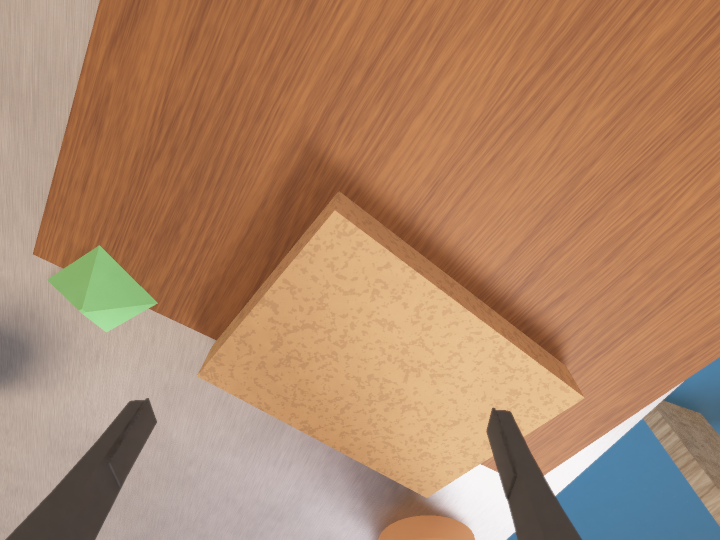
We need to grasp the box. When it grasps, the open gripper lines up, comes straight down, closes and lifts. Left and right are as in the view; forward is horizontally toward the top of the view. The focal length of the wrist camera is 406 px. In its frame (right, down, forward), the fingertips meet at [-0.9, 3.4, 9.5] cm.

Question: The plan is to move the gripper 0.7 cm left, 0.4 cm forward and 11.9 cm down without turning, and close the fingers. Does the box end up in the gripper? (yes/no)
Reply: no

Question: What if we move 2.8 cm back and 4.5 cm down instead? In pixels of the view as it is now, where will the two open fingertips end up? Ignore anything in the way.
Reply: [230, 363] and [445, 368]
